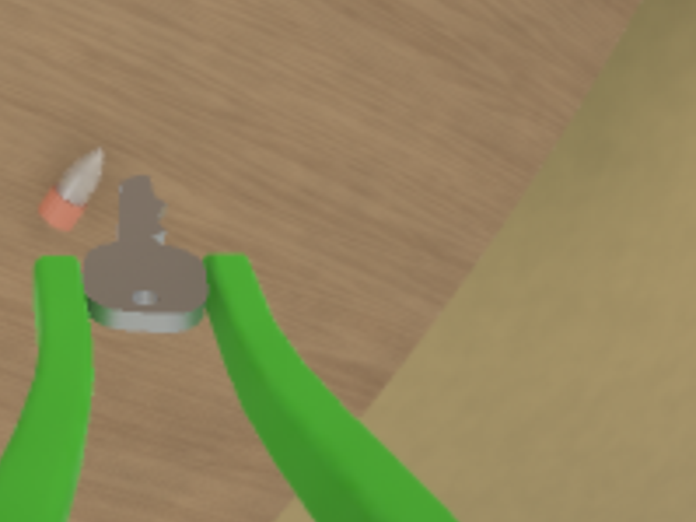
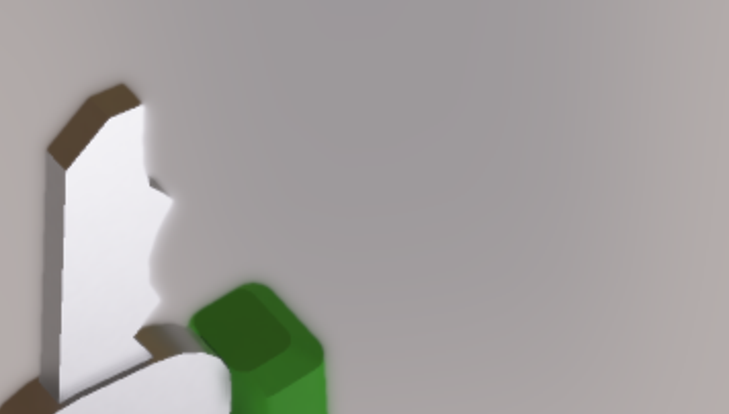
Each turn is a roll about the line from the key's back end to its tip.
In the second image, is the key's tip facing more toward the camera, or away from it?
toward
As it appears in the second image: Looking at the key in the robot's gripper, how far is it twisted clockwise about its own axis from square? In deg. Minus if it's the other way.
0
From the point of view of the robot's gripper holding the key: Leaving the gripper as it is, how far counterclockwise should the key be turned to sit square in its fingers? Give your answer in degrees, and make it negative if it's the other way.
0
